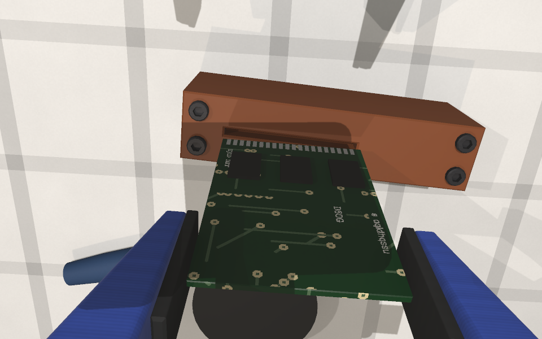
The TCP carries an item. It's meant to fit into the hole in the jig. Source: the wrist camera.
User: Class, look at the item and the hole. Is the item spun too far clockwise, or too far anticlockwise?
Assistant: anticlockwise

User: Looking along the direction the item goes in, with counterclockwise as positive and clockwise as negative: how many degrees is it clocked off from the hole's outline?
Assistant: 2.2°

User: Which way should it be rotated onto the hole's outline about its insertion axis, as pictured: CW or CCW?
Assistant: CW

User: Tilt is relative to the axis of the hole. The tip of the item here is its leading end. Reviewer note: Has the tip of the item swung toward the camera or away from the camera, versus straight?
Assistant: The tip has swung 6.8° toward the camera.
